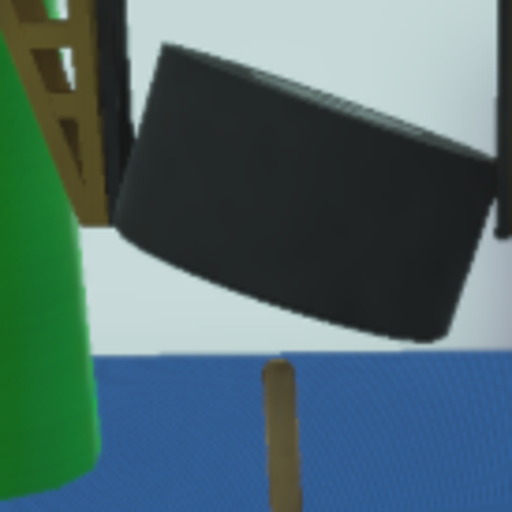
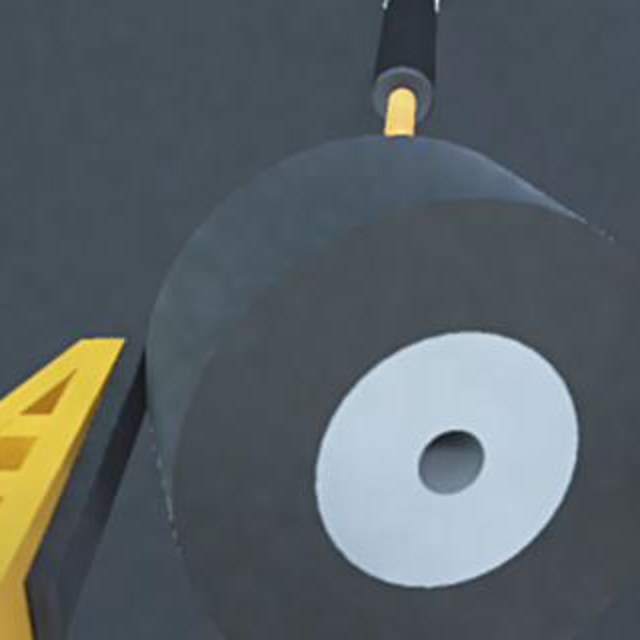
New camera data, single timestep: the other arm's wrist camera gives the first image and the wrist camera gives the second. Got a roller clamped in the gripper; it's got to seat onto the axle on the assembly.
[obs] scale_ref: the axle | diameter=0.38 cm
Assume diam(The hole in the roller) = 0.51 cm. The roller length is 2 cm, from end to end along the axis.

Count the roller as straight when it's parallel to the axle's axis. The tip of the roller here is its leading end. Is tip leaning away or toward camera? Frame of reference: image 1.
toward

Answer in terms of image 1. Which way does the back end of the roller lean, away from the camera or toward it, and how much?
Away from the camera, 2 degrees.

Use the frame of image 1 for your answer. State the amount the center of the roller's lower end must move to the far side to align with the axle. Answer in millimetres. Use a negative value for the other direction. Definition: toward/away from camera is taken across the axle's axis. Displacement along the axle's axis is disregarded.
-3

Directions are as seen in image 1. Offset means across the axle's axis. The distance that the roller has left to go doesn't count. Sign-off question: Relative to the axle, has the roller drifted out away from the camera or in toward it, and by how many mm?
Out away from the camera, 3 mm

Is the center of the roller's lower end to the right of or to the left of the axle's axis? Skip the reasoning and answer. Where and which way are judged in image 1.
Right

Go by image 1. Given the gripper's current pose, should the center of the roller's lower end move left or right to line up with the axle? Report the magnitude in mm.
Left, 1 mm

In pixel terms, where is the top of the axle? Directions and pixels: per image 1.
(278, 360)

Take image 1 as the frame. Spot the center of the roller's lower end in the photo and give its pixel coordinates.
(280, 284)

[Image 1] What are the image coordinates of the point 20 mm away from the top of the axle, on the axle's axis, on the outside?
(267, 175)

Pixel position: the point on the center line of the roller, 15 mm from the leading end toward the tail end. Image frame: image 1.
(321, 150)

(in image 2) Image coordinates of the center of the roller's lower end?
(373, 351)

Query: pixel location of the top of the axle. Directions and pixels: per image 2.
(378, 333)

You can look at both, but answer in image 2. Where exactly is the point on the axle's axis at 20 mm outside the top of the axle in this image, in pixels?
(365, 465)

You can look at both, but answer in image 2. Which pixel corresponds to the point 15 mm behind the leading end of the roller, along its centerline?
(428, 429)

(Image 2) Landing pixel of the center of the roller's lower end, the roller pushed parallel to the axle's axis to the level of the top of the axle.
(378, 306)

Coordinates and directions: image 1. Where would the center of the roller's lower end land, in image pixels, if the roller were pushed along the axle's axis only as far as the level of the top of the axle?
(284, 355)

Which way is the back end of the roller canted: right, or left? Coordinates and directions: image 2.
It's canted right.
